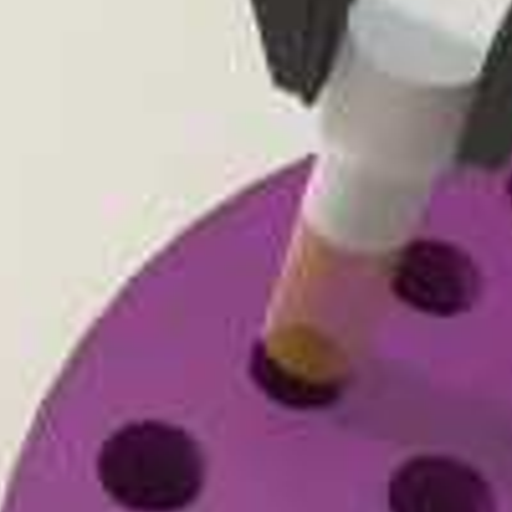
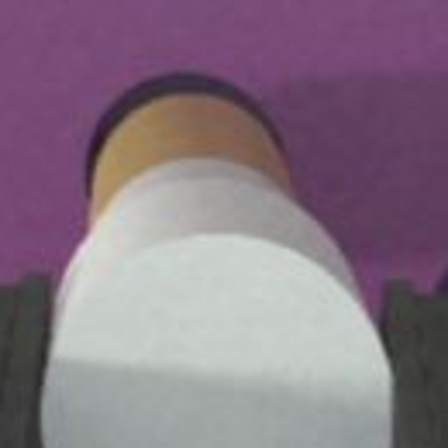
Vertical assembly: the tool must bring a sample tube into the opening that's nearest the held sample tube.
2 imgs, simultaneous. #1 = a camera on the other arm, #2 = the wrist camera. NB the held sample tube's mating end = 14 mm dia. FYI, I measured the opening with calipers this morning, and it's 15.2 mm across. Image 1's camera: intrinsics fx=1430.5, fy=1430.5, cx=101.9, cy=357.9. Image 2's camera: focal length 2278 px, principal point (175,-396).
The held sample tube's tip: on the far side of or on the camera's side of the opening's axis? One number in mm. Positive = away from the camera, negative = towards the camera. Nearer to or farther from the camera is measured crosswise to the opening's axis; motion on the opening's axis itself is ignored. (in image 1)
0.0
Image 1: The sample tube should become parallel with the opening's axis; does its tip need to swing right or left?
right
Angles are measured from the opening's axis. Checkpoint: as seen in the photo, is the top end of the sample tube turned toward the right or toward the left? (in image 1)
right
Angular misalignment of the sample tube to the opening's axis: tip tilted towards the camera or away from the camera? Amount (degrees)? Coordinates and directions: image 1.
1.1° towards
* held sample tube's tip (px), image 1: (310,343)
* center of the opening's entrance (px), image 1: (300,366)
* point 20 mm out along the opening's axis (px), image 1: (325,280)
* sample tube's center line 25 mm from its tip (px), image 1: (353,227)
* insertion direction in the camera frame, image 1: [-0.05, 0.58, 0.81]
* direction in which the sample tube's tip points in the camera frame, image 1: [-0.10, 0.58, 0.81]
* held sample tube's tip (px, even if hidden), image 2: (190,189)
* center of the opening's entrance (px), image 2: (185,173)
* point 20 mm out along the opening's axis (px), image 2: (180,234)
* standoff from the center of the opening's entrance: 5.9 mm
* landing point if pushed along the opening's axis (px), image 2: (191,173)
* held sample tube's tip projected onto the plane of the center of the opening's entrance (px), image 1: (303,367)
